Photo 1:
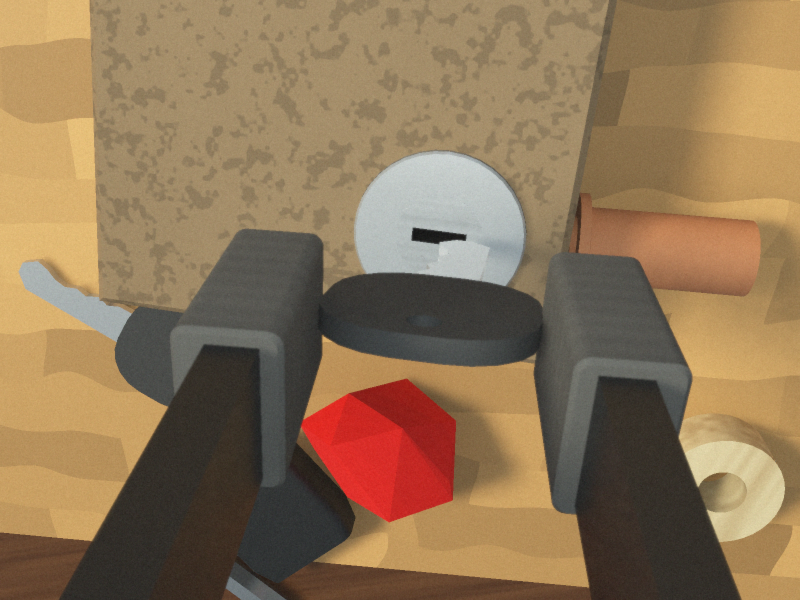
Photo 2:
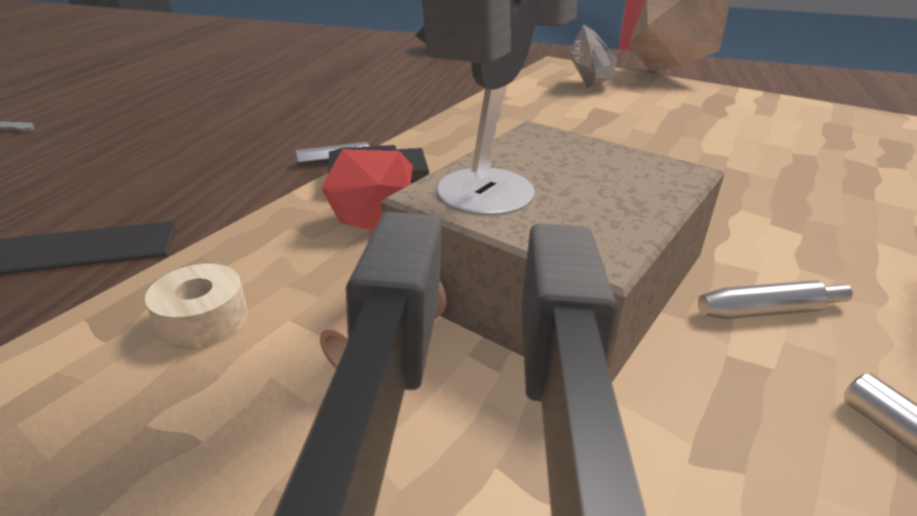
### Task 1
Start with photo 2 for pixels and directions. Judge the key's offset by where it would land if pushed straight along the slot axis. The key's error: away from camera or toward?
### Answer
Toward the camera.
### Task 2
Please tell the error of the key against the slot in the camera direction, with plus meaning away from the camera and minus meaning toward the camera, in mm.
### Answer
-4 mm
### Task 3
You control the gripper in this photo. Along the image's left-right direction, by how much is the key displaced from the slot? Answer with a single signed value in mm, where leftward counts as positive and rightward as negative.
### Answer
+2 mm
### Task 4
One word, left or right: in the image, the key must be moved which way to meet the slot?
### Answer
right
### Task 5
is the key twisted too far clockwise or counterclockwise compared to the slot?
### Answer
counterclockwise
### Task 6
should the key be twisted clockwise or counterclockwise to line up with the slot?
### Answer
clockwise
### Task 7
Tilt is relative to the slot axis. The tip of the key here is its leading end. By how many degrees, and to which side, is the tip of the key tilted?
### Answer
7° to the left
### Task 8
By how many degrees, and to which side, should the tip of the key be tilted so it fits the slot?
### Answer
7° to the right
